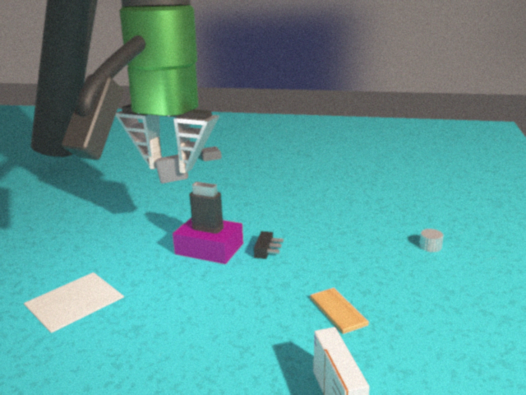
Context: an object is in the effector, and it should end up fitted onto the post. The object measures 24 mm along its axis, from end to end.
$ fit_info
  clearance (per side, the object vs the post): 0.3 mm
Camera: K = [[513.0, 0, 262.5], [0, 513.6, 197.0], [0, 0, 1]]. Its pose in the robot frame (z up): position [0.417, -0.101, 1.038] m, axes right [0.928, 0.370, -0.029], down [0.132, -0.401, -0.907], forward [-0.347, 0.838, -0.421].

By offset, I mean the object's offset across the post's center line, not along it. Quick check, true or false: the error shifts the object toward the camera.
False

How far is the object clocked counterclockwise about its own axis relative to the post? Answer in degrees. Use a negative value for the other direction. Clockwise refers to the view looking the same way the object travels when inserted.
26

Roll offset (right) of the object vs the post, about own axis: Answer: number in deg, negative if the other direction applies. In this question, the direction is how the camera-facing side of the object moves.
26

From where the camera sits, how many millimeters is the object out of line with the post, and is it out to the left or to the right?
30.1 mm, to the left

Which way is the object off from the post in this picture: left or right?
left

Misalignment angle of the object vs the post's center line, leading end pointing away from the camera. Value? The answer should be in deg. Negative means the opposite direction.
-5

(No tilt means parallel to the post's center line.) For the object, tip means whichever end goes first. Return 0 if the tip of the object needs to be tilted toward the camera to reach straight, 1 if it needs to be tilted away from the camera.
1

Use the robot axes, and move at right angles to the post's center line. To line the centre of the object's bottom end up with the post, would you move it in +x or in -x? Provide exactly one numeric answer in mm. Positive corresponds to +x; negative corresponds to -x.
32.6

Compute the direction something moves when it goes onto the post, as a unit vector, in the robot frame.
[0.00, 0.00, -1.00]

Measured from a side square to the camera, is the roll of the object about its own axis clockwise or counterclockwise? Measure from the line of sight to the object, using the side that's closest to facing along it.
Clockwise

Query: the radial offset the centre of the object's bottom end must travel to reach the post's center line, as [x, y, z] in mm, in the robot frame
[32.6, 4.2, 0.0]

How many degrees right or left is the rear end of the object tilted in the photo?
7° left.

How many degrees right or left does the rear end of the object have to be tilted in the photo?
7° right.

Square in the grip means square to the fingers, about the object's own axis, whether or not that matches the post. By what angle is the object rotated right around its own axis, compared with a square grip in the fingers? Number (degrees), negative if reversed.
26
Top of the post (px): [204, 184]
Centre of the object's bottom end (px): [174, 179]
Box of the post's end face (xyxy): [191, 181, 217, 188]
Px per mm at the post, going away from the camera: 0.4
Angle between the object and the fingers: 9°
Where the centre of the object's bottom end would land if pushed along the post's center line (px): [174, 182]
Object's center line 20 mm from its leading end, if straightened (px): [172, 161]
